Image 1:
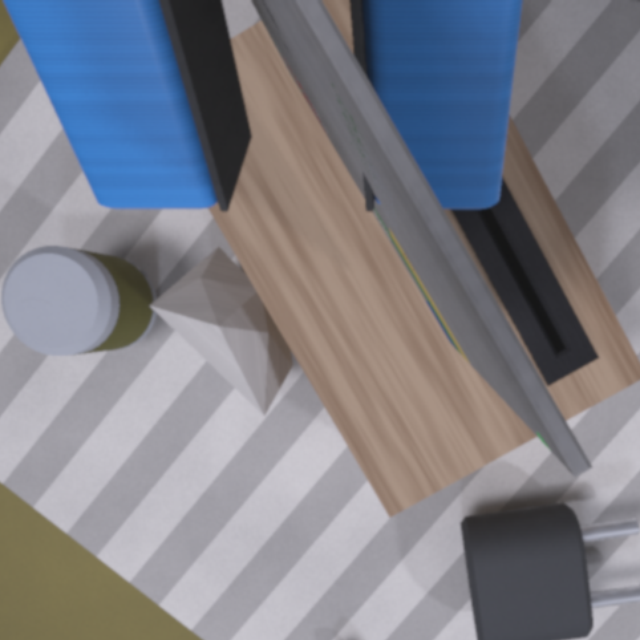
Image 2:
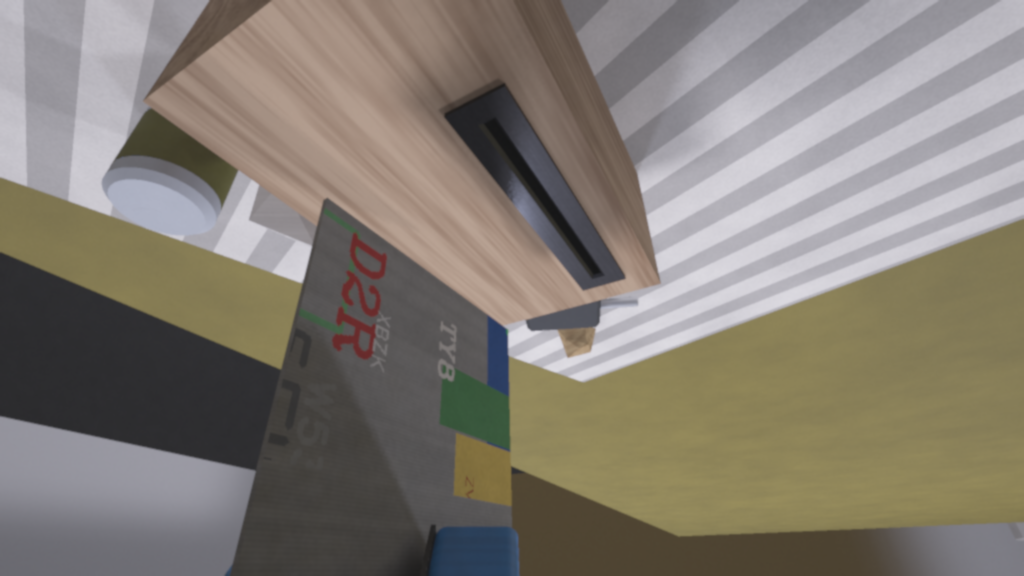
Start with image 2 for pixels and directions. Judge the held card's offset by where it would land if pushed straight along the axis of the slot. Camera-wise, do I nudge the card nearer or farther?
farther
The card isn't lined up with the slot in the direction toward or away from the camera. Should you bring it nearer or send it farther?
Farther
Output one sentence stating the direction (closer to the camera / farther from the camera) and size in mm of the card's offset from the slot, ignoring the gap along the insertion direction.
The card is 1.4 mm closer to the camera.
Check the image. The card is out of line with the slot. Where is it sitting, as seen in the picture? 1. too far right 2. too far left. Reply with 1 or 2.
2
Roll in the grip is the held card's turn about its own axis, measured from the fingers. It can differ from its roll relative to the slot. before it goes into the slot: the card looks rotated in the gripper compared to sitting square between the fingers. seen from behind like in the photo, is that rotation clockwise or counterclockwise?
counterclockwise
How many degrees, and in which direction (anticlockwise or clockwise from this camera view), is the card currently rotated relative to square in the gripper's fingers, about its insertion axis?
31.1°, anticlockwise
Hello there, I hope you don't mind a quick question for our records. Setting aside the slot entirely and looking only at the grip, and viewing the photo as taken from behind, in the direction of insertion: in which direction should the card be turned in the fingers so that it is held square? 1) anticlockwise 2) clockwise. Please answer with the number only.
2
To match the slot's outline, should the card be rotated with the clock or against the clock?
with
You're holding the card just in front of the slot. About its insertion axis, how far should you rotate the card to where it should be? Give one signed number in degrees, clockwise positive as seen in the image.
+1.6°
